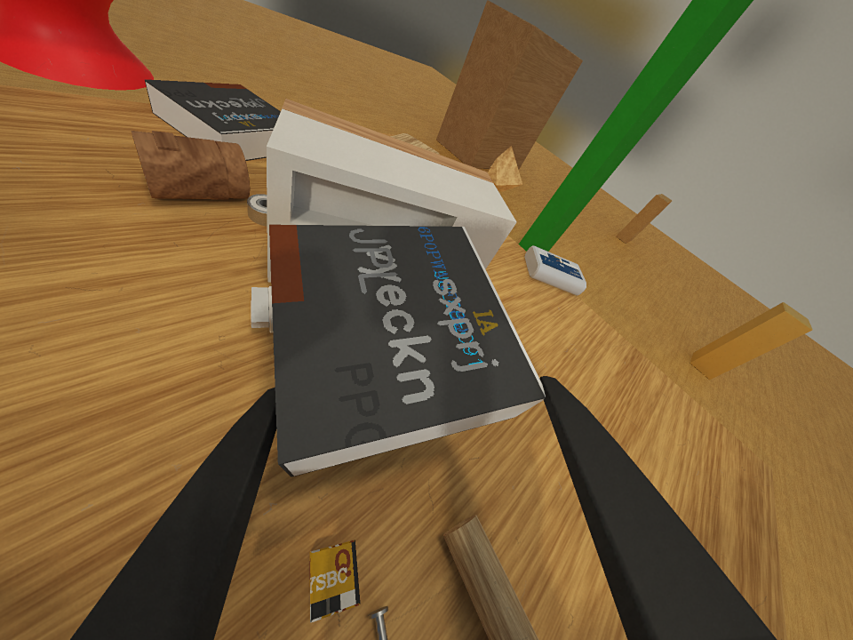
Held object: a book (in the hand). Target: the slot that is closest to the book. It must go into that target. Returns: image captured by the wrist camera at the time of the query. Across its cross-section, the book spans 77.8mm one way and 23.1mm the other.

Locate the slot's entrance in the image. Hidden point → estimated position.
(376, 219)

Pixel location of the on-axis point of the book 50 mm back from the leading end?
(402, 348)

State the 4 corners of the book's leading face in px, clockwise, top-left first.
(269, 224), (464, 226), (448, 262), (279, 269)

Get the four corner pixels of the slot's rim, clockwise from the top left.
(292, 170), (457, 217), (437, 255), (289, 222)

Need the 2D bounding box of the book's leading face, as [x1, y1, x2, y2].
[269, 224, 464, 269]

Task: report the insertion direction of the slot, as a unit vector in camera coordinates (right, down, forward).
[-0.16, -0.77, 0.61]

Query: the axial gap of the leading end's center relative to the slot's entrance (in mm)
32.8 mm

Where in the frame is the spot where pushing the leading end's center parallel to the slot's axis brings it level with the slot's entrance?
(371, 206)

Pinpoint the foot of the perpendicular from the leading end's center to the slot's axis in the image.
(380, 260)

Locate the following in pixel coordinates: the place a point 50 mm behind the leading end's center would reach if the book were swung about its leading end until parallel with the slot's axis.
(382, 341)

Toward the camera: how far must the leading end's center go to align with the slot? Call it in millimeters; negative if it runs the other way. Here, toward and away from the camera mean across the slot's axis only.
-7.7

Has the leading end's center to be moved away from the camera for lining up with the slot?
yes

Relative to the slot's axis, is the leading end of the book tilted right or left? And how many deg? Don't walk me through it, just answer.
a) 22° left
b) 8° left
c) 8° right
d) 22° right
b

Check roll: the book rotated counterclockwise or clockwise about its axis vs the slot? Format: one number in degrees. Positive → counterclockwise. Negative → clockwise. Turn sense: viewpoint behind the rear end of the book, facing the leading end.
9

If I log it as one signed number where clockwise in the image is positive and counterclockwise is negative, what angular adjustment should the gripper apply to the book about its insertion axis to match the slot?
9°

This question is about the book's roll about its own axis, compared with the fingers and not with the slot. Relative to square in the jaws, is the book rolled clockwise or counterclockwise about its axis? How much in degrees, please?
clockwise, 13°

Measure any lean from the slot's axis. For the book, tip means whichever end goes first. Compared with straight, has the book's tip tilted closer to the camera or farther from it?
Closer to the camera.
